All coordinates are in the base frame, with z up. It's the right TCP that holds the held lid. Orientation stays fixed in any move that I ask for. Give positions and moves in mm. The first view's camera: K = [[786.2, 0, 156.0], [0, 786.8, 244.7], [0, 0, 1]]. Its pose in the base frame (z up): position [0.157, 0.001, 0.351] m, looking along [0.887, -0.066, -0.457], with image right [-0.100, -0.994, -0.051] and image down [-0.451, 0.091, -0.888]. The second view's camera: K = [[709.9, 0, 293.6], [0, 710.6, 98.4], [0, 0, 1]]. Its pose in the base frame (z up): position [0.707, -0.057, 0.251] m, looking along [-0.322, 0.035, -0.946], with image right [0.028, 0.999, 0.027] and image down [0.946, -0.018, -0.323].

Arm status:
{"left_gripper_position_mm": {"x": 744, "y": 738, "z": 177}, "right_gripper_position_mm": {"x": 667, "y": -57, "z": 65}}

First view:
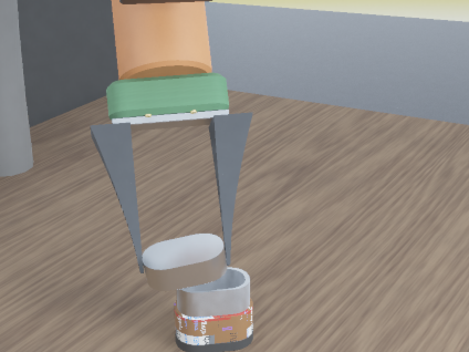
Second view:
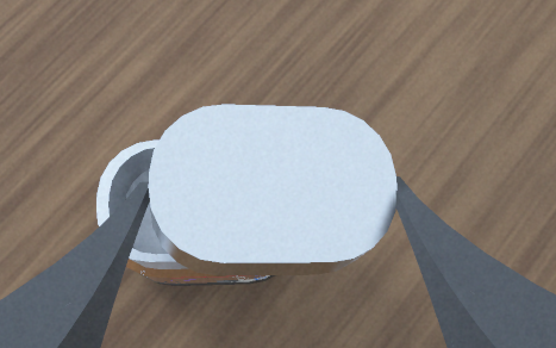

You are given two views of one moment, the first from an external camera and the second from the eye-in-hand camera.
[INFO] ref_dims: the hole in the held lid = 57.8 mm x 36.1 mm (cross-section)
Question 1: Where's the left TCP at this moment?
{"x": 744, "y": 738, "z": 177}
